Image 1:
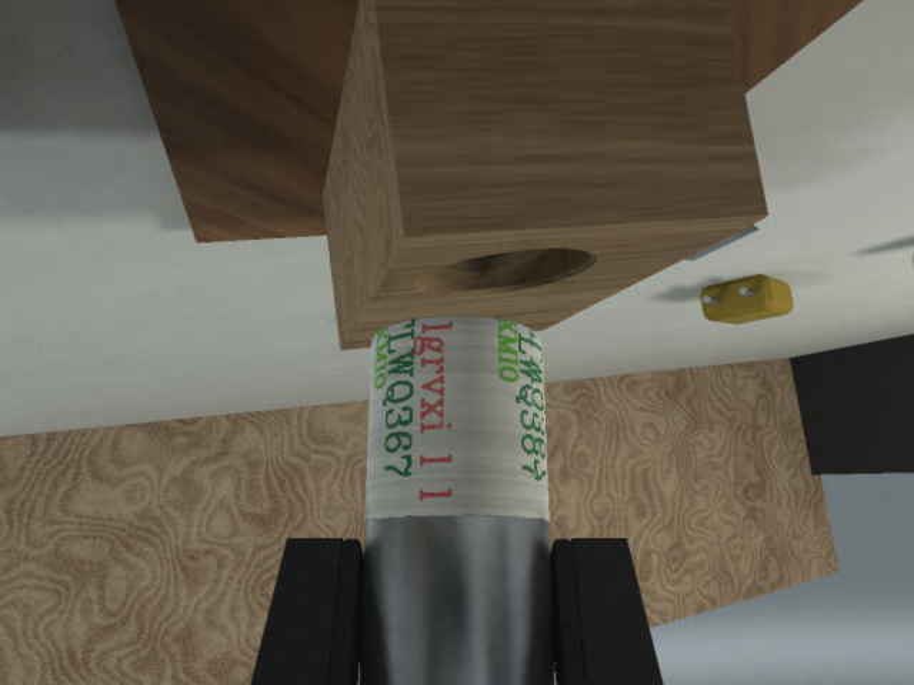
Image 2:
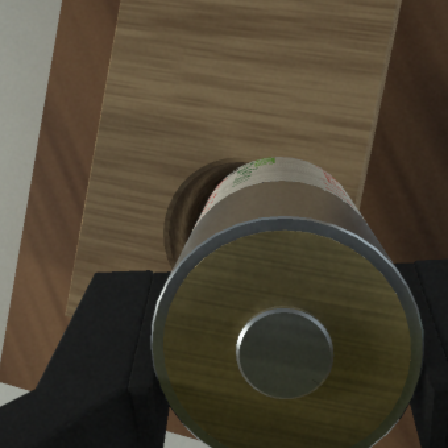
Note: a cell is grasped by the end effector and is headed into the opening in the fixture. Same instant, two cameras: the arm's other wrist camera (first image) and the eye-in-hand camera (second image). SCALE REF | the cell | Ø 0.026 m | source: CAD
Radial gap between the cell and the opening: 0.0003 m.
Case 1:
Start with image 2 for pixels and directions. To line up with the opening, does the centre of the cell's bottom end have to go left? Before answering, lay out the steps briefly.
Leading end at (278, 234), opening at (237, 234)
Gap along the axis ≈ 9.5 mm
Pushed straight in, it lands at (285, 231)
Its miss has a component of 48.1 px right
Scale that way ≈ 5.49 px/mm
Offset = 48.1 / 5.49 = 8.8 mm
=> Yes
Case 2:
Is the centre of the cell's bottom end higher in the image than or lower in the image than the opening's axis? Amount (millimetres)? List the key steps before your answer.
Leading end at (278, 234), opening at (237, 234)
Gap along the axis ≈ 9.5 mm
Pushed straight in, it lands at (285, 231)
Its miss has a component of 3.6 px up in the image
Scale that way ≈ 5.51 px/mm
Offset = 3.6 / 5.51 = 0.7 mm
=> 0.7 mm higher
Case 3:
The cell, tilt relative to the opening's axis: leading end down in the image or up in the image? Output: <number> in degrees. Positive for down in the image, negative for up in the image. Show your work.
Leading end at (278, 234)
50 mm back along its center line: (284, 350)
If it were straight, that would be at (210, 259)
The difference has a component of 89.7 px down in the image
At about 10.42 px/mm, that's 89.7 / 10.42 = 8.6 mm
Its rear end leans asin(8.6 / 50) = 10° that way, so its leading end points up in the image
=> -10
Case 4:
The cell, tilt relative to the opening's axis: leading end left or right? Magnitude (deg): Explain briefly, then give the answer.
Leading end at (278, 234)
50 mm back along its center line: (284, 350)
If it were straight, that would be at (210, 259)
The difference has a component of 72.0 px right
At about 10.33 px/mm, that's 72.0 / 10.33 = 7.0 mm
Its rear end leans asin(7.0 / 50) = 8° that way, so its leading end points left
=> 8° left
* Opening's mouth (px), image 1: (505, 274)
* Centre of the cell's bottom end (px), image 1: (457, 342)
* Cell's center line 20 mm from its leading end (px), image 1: (457, 473)
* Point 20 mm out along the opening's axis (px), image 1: (523, 403)
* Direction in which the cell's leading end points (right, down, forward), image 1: [0.00, -0.95, 0.31]
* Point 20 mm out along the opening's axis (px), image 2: (213, 241)
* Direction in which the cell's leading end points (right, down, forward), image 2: [0.12, -0.19, 0.97]
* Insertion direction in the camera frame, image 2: [0.26, -0.02, 0.96]
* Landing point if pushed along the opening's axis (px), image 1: (448, 282)
